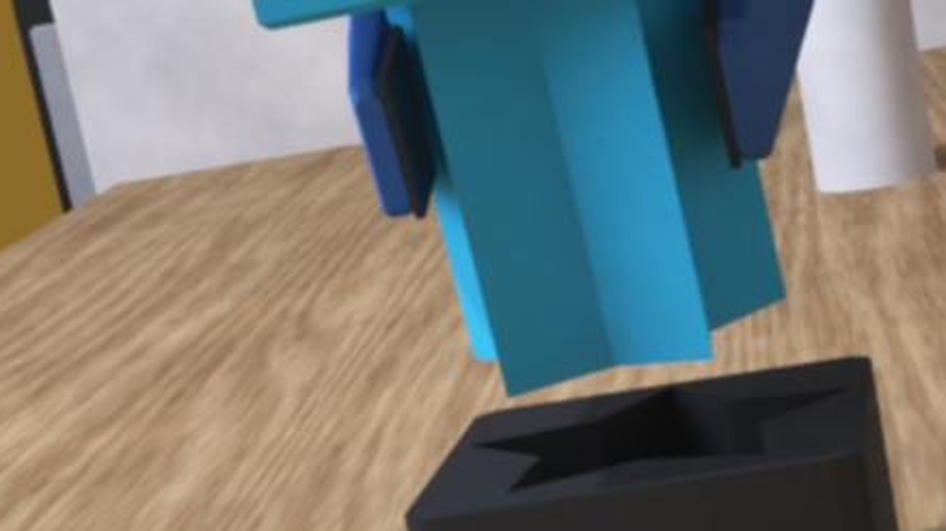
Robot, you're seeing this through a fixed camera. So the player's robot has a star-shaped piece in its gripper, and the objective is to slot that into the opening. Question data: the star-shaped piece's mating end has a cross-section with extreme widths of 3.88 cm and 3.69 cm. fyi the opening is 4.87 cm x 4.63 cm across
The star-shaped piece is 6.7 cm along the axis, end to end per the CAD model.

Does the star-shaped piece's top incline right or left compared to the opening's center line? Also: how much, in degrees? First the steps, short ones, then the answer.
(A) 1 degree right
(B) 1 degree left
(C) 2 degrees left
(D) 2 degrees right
Lower end at (624, 341)
30 mm back along its center line: (566, 93)
If it were straight, that would be at (577, 89)
The difference has a component of 11.7 px left
At about 8.68 px/mm, that's 11.7 / 8.68 = 1.3 mm
Its top leans asin(1.3 / 30) = 2° that way, so its lower end points right
Final answer: C
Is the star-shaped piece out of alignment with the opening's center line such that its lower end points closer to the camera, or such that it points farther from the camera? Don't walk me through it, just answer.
Farther
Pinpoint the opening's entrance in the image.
(653, 431)
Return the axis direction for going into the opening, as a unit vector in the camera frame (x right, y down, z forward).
[0.16, 0.95, 0.28]
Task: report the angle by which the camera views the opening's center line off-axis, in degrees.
78
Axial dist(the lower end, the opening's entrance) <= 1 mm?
No
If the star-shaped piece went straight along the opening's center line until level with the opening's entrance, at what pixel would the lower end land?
(642, 437)
